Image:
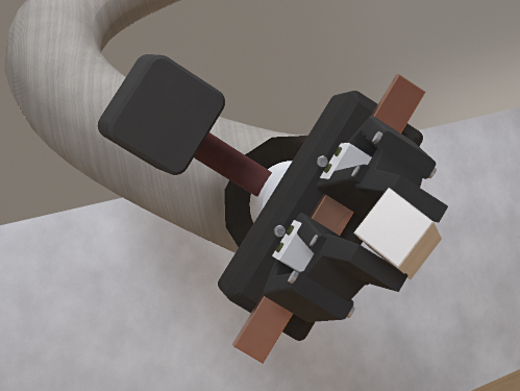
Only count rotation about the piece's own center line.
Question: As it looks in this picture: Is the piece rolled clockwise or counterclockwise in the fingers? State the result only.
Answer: Clockwise
